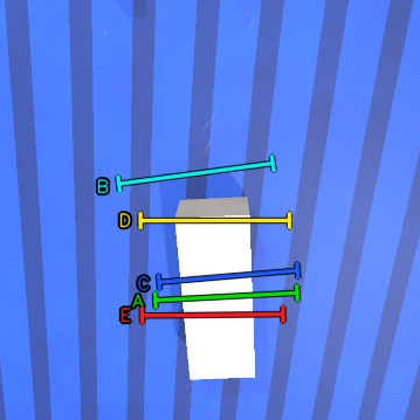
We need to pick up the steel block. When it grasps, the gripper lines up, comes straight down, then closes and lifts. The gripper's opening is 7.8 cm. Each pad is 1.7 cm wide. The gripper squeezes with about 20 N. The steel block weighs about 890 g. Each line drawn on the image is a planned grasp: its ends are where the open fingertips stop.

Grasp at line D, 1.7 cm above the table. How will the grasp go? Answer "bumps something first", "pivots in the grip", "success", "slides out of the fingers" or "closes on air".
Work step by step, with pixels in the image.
Open fingertips: [140, 220] and [289, 220]
Way in: clear.
The fingers overlap it by 1.5 cm from their tips.
Width at the pads: 3.7 cm
Once gripped, the pads press on it head-on.
Weight: about 890 g
Center of mass: [218, 289], 4.3 cm horizontally from the middle of where it's gripped
That's more twist than the pads can resist.
Answer: pivots in the grip
